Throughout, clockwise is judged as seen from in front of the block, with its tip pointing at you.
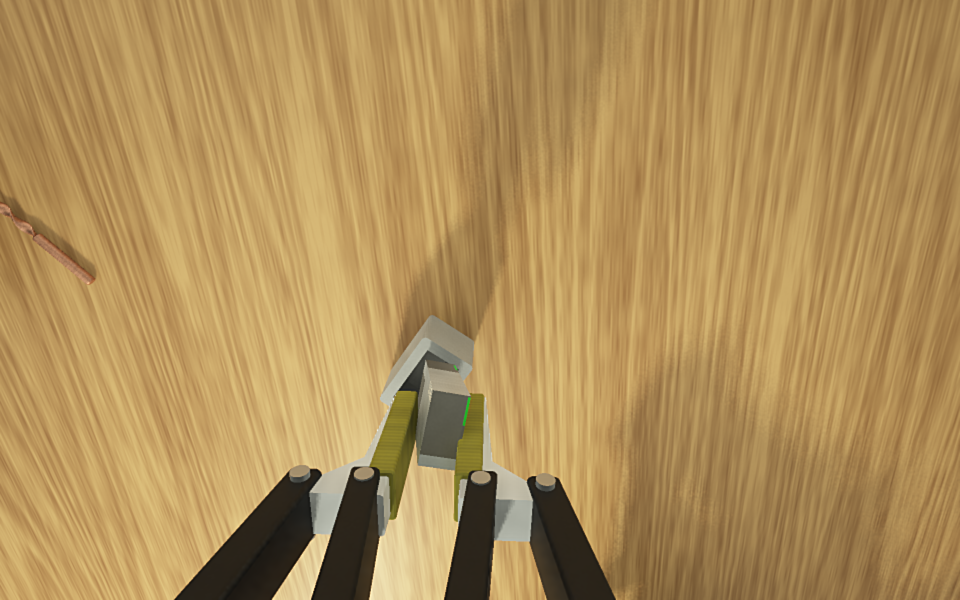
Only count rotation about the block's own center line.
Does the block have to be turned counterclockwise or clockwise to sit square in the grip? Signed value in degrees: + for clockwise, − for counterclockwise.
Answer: 10.0
